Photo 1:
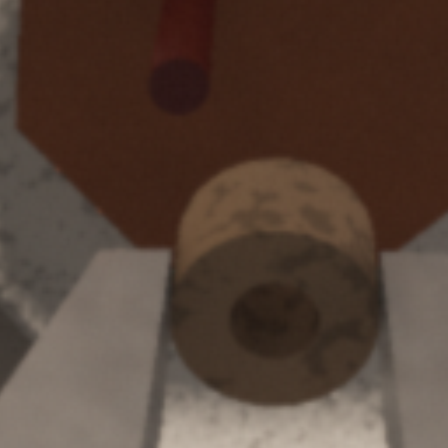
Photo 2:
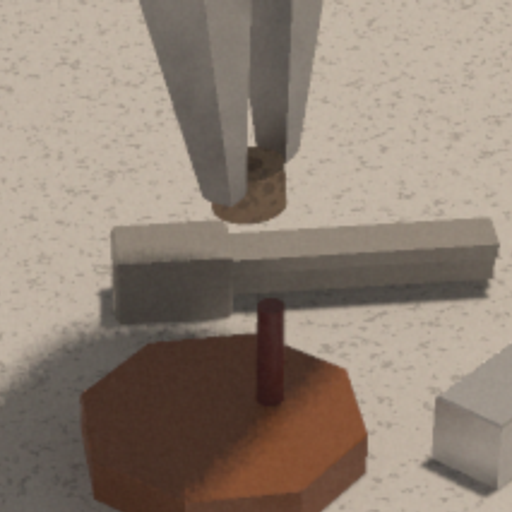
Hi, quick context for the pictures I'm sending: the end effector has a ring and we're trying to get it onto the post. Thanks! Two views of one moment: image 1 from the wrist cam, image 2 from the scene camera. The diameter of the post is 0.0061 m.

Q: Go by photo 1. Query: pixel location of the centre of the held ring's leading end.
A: (275, 241)

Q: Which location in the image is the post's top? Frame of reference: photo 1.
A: (179, 86)

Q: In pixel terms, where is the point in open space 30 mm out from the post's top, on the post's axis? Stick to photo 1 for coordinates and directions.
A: (159, 248)

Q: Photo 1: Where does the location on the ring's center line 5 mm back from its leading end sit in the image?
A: (275, 280)

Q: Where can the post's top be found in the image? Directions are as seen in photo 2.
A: (270, 305)

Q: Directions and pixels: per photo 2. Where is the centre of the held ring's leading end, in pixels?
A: (249, 207)

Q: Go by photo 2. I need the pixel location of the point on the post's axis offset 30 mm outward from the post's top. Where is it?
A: (272, 183)

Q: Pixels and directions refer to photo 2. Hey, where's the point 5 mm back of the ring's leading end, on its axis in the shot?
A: (248, 185)

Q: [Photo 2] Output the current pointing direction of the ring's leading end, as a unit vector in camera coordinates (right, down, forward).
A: [0.10, 0.79, 0.60]

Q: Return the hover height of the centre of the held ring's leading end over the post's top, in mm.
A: 29.2 mm

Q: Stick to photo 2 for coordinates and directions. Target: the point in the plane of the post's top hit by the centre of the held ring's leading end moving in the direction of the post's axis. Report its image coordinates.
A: (248, 326)

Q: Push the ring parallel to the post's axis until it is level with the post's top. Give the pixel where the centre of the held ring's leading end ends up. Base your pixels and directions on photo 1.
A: (271, 86)
